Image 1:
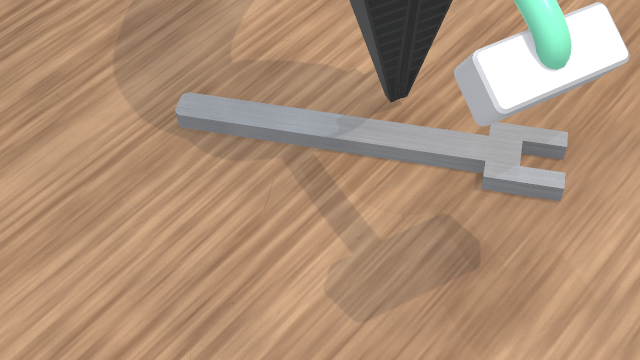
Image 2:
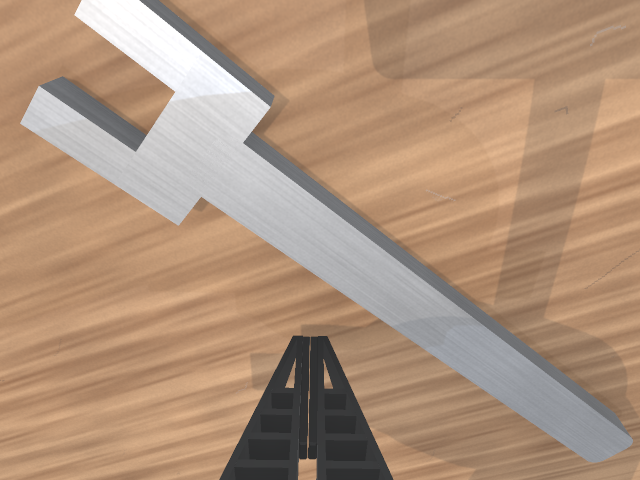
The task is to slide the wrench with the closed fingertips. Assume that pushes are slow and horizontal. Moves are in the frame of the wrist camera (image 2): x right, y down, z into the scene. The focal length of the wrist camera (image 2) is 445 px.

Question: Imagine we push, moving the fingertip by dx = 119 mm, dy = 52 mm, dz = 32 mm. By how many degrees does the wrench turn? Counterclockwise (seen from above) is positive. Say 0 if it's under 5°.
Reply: 0
